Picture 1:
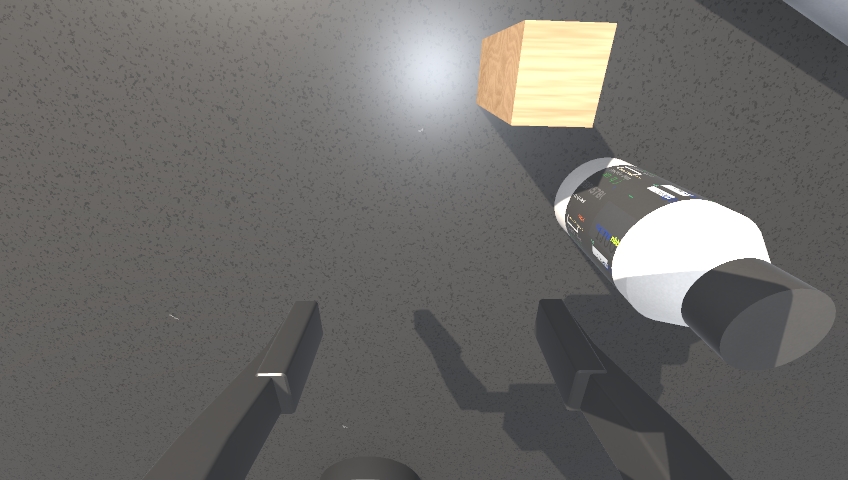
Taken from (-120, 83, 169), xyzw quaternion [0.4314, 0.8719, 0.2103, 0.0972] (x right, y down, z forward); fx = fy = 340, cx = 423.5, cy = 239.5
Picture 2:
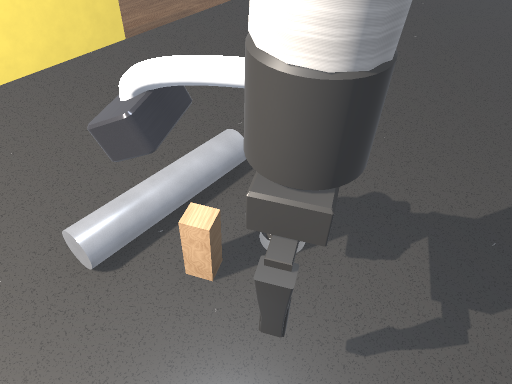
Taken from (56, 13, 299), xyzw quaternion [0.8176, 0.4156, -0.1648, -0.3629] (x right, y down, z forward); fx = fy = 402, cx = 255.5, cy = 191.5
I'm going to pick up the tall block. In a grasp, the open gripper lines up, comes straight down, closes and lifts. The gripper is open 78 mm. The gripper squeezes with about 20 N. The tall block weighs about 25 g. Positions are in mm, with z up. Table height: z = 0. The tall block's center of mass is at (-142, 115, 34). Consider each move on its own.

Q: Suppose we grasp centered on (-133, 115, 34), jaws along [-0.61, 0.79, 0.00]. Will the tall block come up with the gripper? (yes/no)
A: yes

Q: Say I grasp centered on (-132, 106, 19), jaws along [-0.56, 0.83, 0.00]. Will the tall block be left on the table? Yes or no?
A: No

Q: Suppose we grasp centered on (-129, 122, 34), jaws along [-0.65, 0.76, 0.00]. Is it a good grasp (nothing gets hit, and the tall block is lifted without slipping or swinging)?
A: Yes.

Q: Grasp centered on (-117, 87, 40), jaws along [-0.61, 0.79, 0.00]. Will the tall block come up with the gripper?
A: No

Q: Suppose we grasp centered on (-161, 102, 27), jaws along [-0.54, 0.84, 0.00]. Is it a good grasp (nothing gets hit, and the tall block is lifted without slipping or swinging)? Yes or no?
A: No

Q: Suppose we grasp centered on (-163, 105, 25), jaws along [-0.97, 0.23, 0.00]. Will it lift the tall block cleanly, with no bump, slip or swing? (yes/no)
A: no

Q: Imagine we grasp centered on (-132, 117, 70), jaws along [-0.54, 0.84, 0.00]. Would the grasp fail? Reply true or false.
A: true
